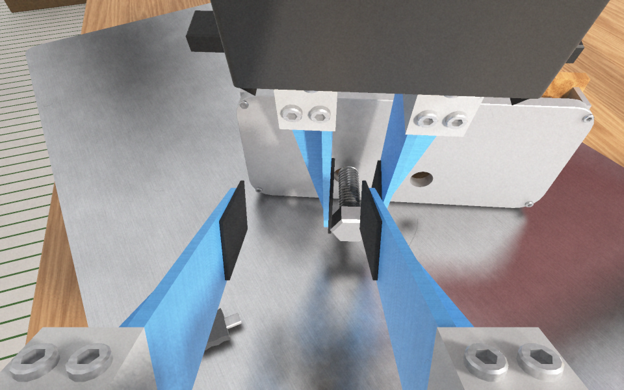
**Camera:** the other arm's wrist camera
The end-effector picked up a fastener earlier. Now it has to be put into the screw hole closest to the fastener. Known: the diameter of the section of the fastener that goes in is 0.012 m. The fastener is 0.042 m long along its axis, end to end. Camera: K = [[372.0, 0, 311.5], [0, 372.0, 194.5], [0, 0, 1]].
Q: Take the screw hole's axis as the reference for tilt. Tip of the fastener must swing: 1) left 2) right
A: 2

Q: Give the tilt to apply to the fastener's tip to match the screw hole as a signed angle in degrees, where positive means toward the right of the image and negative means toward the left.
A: +2.6°

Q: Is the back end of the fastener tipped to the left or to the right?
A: right

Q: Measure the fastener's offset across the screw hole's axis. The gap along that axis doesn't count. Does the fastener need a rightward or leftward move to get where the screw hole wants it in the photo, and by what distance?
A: Leftward, 2.2 mm

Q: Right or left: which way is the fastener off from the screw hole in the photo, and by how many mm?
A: Right, 2.2 mm

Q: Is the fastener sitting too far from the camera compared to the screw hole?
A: No

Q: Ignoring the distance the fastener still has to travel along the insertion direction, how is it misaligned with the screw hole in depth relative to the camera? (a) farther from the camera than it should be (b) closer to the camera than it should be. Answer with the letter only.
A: b

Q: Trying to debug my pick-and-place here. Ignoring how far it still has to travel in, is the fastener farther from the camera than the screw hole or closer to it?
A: Closer
